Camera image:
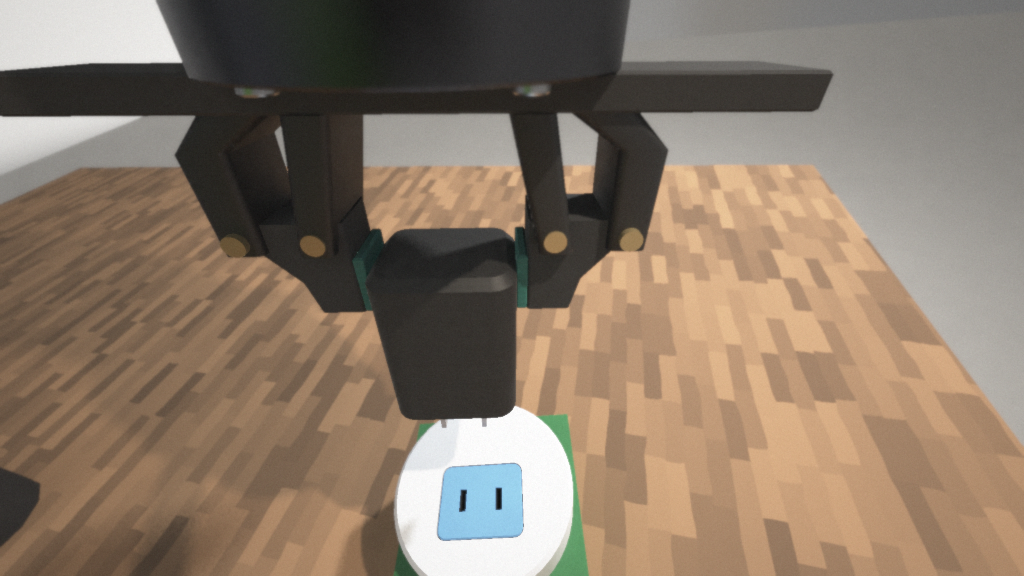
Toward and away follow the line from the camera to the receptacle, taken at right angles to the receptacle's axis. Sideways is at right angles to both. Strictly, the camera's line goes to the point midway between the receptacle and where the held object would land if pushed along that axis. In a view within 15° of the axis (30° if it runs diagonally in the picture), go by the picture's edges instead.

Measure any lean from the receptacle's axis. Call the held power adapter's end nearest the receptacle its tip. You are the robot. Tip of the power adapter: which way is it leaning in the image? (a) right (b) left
b
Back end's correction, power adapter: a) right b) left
b
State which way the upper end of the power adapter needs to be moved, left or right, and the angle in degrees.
Left, 9.5 degrees
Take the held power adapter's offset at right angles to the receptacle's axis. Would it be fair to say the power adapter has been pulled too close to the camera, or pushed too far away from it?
pushed
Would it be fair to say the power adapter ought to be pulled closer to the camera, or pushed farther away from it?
pulled
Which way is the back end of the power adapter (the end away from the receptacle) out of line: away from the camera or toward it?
Away from the camera
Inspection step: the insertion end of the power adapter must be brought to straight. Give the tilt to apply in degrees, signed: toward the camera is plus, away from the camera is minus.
-4.8°
